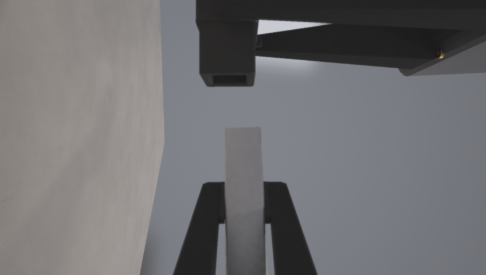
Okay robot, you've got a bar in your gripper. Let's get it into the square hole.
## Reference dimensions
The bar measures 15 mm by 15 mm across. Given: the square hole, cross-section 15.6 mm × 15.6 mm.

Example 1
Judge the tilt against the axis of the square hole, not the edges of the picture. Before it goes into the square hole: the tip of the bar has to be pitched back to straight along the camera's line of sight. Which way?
Toward the lens

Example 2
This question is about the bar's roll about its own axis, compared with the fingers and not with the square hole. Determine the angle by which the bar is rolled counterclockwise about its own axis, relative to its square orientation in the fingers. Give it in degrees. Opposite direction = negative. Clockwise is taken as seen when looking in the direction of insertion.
0

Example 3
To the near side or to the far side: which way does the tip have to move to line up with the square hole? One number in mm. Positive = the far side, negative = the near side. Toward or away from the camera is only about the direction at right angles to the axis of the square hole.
1.8

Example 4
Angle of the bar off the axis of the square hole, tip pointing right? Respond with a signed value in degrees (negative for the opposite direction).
-1

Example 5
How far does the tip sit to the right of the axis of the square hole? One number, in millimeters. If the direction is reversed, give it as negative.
6.1

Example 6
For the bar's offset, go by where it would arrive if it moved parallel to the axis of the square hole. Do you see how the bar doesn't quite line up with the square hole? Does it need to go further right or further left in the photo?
It needs to go further left.

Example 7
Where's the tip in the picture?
(242, 132)

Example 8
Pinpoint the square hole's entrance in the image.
(228, 80)

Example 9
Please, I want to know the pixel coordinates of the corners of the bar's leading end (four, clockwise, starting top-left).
(224, 127), (261, 126), (259, 136), (226, 137)

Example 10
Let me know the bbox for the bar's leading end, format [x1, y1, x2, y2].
[224, 126, 261, 137]

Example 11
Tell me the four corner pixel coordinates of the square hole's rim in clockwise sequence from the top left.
(208, 75), (246, 75), (246, 85), (213, 85)

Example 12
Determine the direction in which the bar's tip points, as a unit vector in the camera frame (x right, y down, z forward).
[-0.02, -0.97, 0.25]

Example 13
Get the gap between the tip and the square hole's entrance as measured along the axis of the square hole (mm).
23.1

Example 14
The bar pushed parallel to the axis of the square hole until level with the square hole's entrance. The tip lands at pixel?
(242, 79)

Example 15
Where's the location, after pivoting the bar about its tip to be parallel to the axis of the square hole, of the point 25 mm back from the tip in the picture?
(243, 190)

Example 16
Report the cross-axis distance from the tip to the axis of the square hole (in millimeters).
6.4
